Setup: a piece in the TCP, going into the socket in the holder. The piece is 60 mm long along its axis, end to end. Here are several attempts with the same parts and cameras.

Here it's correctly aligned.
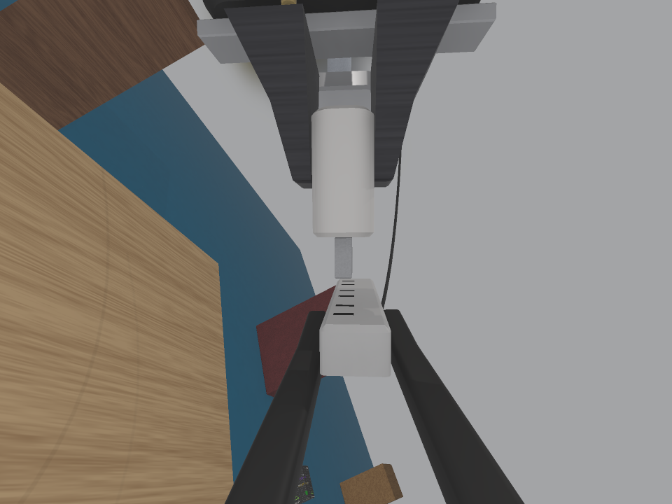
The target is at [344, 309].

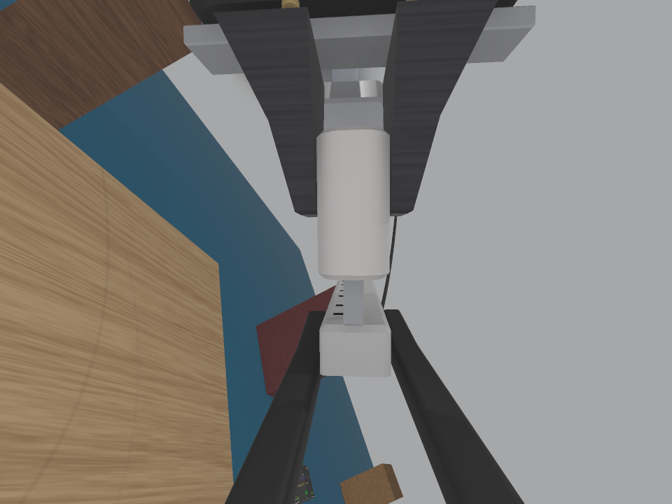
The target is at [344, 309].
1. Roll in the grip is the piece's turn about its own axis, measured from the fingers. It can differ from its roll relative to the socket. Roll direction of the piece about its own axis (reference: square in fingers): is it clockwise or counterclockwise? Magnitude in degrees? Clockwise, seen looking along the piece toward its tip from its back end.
0 deg

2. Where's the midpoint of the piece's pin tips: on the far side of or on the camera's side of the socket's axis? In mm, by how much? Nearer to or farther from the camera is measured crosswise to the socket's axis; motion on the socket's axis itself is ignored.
Camera's side, 15.9 mm

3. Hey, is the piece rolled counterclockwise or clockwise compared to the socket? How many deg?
0 deg

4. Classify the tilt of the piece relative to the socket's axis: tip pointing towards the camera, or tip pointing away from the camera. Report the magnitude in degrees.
0 deg
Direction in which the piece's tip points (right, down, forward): [0.01, 1.00, 0.07]
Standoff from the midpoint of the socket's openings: 0.9 mm

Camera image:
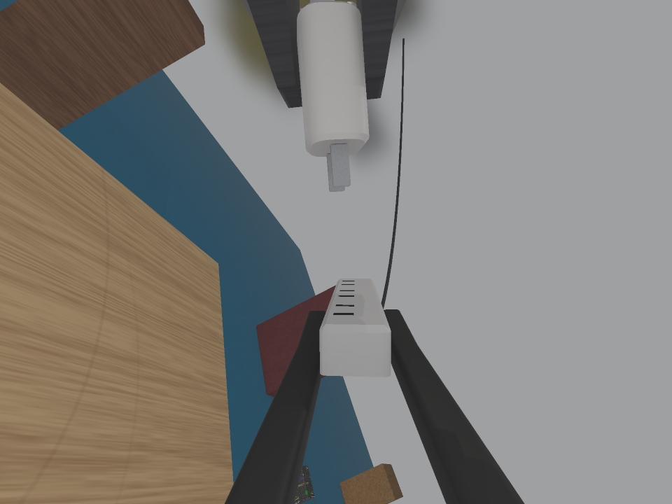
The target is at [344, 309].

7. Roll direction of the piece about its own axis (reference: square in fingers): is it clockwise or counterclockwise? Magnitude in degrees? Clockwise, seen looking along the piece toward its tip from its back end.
Counterclockwise, 12 deg

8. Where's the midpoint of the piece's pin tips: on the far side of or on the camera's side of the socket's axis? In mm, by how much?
Far side, 0.3 mm

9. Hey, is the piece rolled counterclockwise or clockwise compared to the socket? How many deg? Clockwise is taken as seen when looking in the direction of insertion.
Counterclockwise, 12 deg

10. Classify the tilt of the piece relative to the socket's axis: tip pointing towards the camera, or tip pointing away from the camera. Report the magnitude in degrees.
Away, 1 deg
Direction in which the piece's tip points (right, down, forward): [0.08, 0.99, 0.08]
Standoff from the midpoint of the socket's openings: 46.9 mm

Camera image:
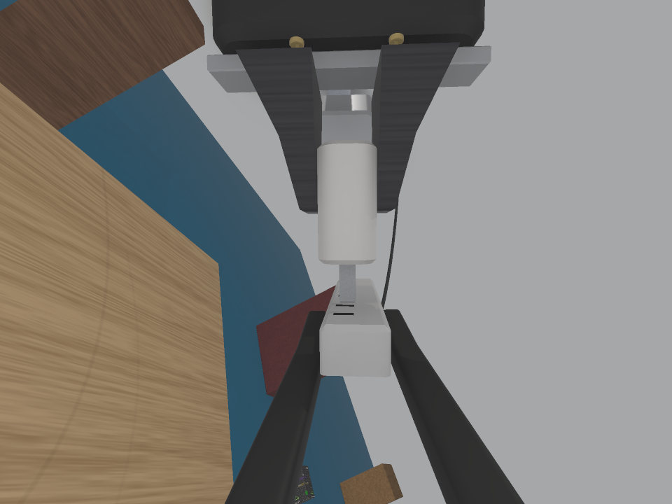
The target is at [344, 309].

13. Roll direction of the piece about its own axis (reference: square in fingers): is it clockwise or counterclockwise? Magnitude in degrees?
0 deg

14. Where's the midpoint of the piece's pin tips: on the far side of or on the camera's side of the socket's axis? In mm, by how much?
Far side, 4.8 mm

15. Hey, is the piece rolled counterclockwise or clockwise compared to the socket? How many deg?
Counterclockwise, 2 deg

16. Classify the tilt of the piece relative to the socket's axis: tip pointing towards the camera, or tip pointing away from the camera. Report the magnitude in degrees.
0 deg
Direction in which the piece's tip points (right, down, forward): [0.01, 1.00, 0.07]
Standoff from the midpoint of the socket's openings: 3.3 mm
